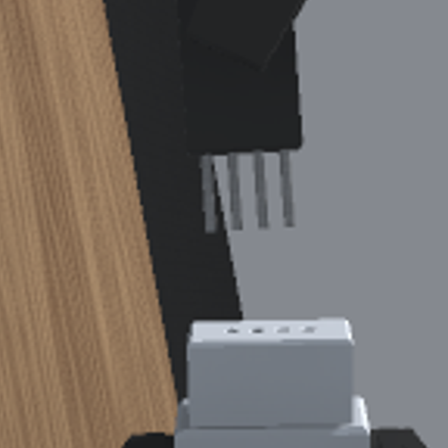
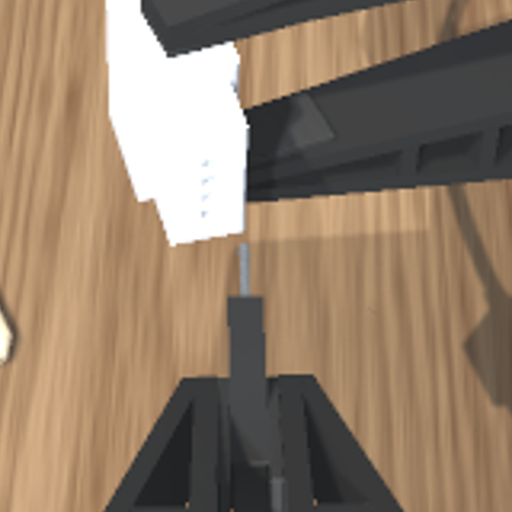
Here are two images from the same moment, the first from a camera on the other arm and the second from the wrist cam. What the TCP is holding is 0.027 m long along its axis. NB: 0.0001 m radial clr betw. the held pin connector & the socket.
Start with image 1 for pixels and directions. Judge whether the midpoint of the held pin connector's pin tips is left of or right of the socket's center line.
Left
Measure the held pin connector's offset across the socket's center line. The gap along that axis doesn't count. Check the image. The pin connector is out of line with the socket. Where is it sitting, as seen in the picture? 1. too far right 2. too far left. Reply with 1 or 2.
2
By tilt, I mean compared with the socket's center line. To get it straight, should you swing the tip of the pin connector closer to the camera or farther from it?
farther
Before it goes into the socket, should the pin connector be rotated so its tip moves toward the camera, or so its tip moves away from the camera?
It should be rotated so its tip moves away from the camera.
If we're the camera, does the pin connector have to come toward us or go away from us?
away from us
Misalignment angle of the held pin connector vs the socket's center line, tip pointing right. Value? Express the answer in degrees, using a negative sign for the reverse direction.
+3
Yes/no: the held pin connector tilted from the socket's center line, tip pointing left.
No
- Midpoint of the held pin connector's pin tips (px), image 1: (250, 229)
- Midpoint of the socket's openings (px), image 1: (269, 330)
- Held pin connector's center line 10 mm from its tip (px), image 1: (243, 126)
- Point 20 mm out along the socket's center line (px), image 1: (265, 128)
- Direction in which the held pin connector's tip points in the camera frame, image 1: [0.07, 1.00, -0.06]
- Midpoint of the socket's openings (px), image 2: (209, 189)
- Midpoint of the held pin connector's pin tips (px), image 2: (244, 269)
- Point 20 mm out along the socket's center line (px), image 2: (262, 331)
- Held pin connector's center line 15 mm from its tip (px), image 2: (248, 390)
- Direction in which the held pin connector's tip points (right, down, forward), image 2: [0.01, -0.72, 0.69]
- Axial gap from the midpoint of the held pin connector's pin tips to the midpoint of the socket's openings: 10.4 mm
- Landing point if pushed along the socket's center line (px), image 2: (217, 198)
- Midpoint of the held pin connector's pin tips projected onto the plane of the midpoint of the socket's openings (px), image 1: (252, 333)
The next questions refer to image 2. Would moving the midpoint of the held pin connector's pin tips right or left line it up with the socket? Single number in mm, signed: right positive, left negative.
-0.5
